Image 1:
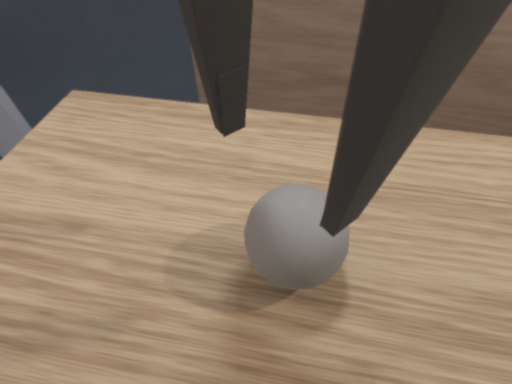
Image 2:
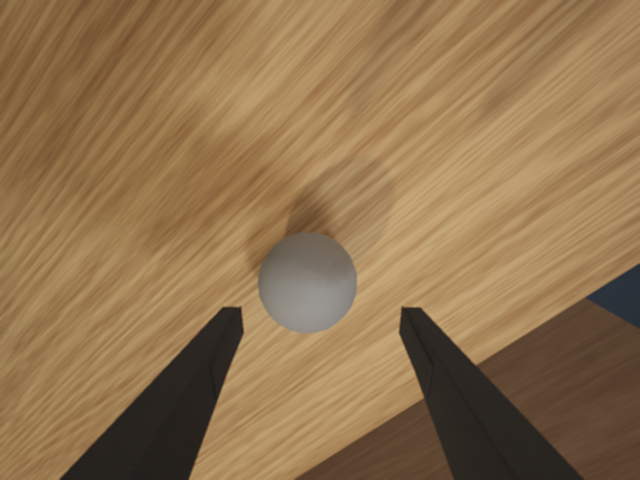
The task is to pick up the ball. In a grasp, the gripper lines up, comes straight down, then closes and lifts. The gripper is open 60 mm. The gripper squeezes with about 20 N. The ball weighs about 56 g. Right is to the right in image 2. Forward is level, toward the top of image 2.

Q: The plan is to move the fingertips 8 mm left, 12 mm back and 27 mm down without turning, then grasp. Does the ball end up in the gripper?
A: No

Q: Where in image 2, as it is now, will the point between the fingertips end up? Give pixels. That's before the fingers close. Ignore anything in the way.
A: (305, 307)

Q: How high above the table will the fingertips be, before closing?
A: 53 mm
